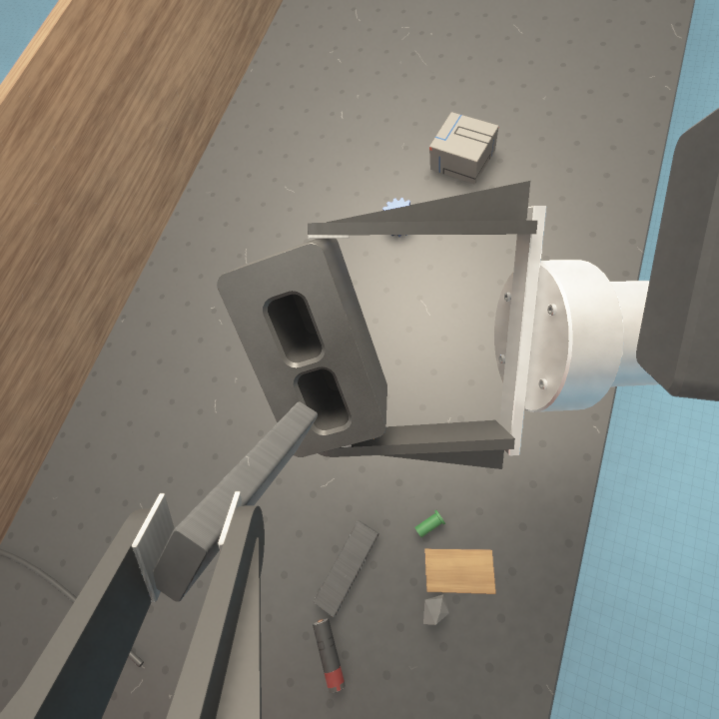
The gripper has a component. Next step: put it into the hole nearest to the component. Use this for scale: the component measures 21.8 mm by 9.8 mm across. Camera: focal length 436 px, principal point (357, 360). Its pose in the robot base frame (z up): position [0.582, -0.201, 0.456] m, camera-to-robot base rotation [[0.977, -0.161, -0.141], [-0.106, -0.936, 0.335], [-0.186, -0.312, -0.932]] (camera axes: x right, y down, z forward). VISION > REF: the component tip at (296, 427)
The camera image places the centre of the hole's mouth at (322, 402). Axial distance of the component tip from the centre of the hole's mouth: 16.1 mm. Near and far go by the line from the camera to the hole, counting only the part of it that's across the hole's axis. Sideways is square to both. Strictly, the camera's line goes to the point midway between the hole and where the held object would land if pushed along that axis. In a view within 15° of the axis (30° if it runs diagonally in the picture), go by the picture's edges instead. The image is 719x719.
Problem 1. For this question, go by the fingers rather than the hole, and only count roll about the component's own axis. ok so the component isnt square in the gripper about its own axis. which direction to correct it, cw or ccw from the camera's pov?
ccw
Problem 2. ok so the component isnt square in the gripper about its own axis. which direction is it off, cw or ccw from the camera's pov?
cw
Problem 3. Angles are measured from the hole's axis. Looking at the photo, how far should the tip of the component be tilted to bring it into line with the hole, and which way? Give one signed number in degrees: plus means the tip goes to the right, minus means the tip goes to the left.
-10°
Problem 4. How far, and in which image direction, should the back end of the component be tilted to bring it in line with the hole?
10° to the right
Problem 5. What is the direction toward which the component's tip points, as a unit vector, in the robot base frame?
[0.16, 0.56, -0.81]
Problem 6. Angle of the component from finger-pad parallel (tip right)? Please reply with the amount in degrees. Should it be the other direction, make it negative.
15
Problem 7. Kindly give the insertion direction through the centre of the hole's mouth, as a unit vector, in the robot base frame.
[0.00, 0.62, -0.78]
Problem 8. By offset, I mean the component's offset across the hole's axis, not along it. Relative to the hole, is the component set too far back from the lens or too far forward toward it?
Too far back from the lens, 6.5 mm.
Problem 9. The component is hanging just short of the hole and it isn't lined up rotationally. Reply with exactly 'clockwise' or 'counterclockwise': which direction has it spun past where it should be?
clockwise
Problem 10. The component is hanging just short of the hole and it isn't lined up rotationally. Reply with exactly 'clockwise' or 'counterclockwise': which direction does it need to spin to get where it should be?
counterclockwise
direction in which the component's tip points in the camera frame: [0.25, -0.30, 0.92]
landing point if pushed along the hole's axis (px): (304, 409)
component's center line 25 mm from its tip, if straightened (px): (281, 461)
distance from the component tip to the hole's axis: 9.0 mm
